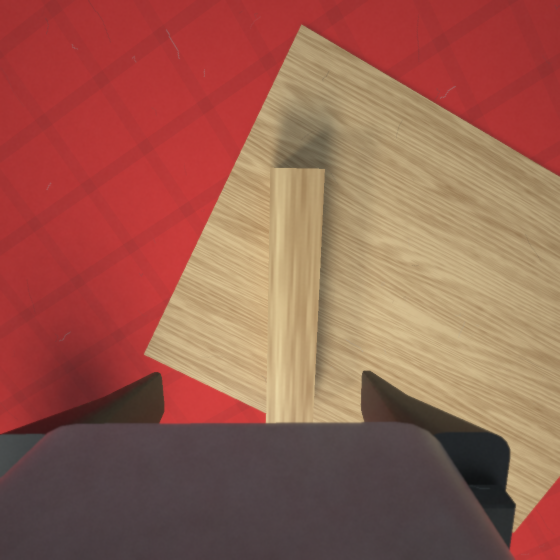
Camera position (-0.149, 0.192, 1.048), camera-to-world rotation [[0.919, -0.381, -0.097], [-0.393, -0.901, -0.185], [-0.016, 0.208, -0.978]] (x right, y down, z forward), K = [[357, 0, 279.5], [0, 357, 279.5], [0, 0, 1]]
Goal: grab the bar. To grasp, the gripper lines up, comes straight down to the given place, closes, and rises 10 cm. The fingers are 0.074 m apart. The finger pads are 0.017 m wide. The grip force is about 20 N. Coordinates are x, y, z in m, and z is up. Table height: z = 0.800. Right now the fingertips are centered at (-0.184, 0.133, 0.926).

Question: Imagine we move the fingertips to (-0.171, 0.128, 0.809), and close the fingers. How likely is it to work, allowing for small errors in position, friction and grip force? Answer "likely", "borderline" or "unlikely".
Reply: likely
